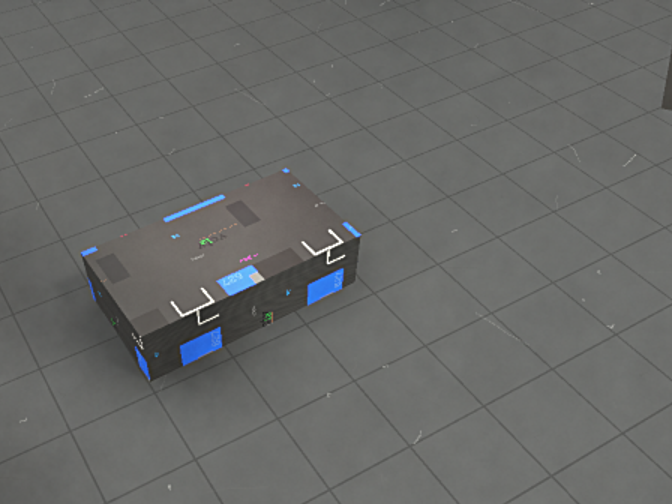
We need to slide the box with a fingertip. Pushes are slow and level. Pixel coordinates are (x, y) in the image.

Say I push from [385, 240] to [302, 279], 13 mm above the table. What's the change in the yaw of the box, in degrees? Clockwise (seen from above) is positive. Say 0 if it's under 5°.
16
